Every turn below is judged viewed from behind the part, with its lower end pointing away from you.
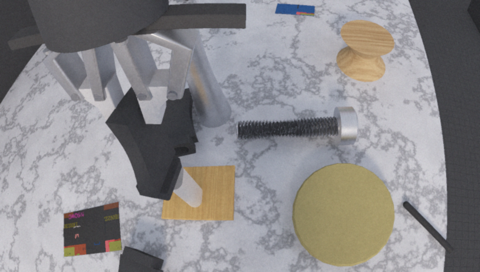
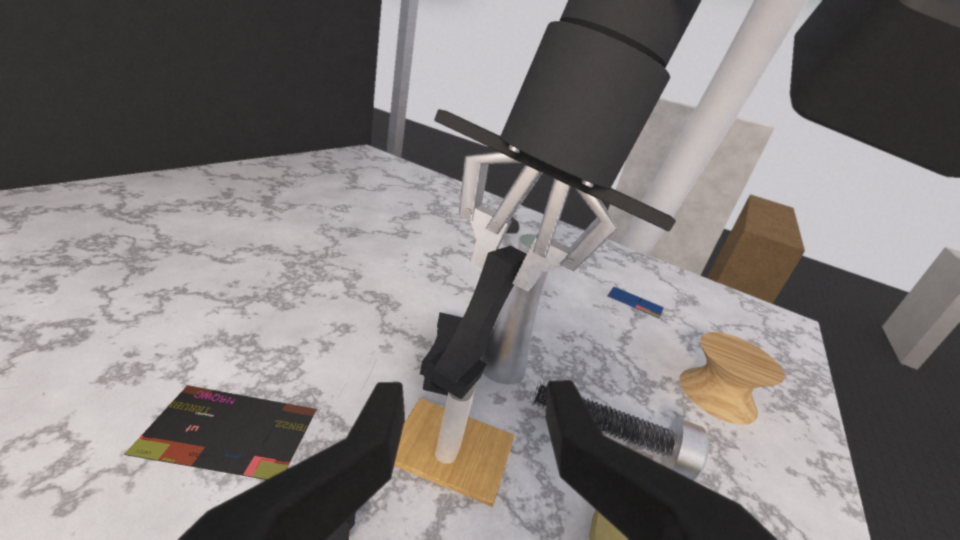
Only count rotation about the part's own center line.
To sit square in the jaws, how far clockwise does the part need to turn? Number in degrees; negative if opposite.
-7.8

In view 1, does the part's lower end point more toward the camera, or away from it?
Away
